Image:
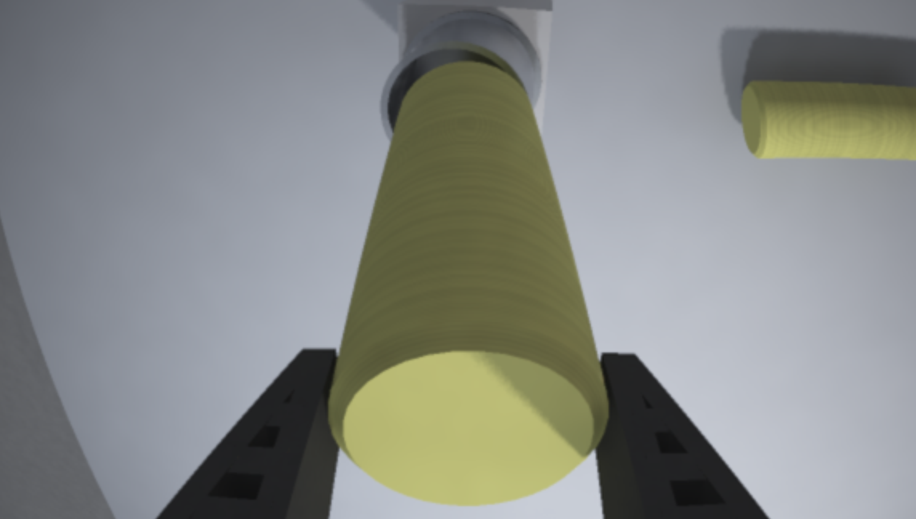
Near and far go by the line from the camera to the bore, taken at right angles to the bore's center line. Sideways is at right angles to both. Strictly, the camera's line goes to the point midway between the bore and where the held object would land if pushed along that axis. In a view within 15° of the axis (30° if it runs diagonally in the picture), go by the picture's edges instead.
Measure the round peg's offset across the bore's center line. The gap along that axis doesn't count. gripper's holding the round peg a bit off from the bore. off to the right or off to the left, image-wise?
to the right
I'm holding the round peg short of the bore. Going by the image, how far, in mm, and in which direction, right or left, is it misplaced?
3.5 mm, right
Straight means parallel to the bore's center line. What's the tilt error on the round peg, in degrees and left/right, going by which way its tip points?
8° left
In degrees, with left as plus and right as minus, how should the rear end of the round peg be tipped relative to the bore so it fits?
+8°
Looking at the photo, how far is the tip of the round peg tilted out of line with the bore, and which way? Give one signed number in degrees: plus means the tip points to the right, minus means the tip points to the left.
-8°
